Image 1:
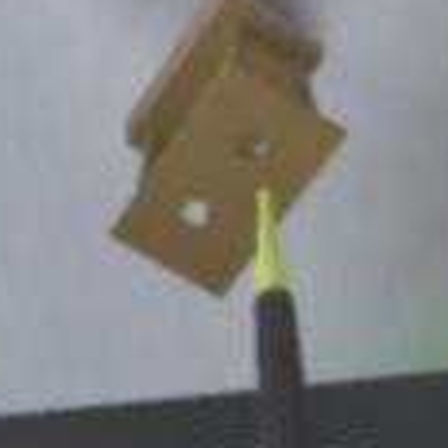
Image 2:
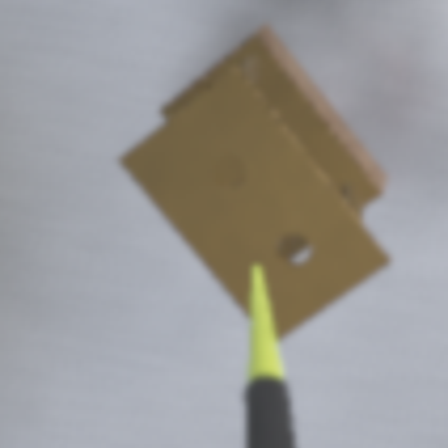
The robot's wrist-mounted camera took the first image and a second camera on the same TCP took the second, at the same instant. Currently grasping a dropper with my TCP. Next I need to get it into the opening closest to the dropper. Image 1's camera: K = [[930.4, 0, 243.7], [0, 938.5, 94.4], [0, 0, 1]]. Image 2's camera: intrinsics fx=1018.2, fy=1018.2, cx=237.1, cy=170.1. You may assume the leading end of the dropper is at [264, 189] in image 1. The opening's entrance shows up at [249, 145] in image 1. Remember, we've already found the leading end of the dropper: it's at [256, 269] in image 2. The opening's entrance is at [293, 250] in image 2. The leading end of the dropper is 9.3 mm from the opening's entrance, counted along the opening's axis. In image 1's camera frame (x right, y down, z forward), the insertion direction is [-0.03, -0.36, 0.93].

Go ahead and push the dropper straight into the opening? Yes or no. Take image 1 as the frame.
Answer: No. Tilt the dropper's tail end 6° to the far side, pivoting on its tip. Move the dropper 2.5 mm left and 6.5 mm to the near side. Then push it straight in.
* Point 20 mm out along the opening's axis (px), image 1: [252, 185]
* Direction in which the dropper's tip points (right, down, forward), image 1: [-0.01, -0.26, 0.97]
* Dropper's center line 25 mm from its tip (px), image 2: [260, 319]
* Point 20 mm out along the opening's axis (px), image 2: [288, 284]
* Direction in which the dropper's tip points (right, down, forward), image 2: [-0.01, -0.26, 0.97]
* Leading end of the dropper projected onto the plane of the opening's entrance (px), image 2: [260, 254]
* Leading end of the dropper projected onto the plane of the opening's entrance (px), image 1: [262, 170]
